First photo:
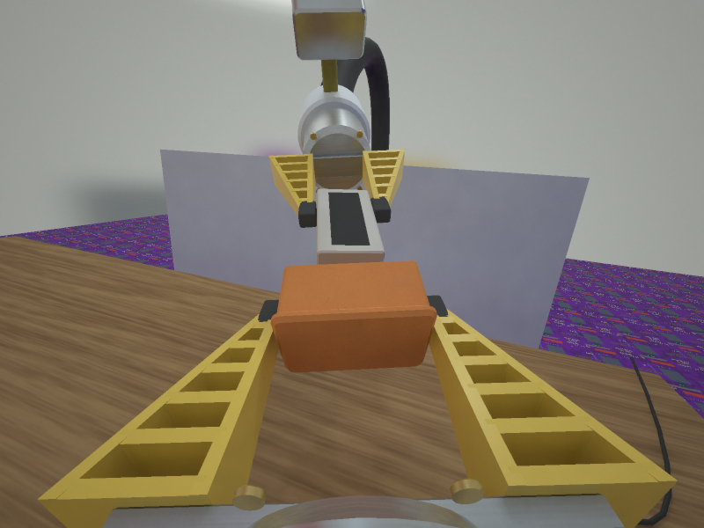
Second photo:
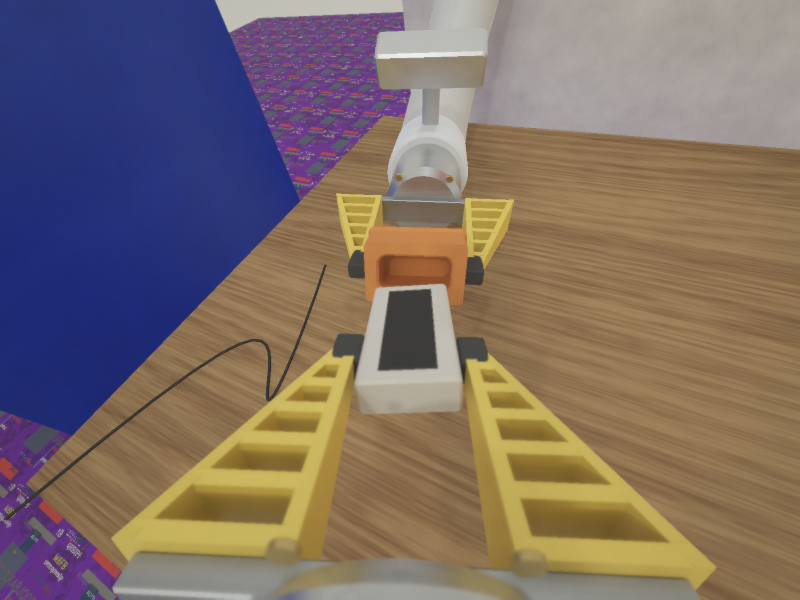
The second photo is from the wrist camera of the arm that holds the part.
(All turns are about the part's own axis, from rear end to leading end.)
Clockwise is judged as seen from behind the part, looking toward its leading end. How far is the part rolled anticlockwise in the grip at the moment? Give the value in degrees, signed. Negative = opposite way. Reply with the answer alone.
5

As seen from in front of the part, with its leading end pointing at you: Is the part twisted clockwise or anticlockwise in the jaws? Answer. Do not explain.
Clockwise

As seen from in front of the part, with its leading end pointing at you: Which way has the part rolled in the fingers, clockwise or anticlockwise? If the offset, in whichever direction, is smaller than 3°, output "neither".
Clockwise
